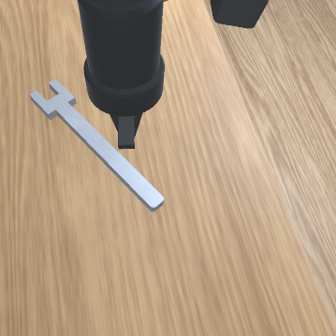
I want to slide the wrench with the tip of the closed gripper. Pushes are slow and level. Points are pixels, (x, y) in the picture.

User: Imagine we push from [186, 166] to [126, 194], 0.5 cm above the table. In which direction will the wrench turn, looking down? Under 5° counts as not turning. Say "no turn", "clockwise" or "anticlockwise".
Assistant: clockwise
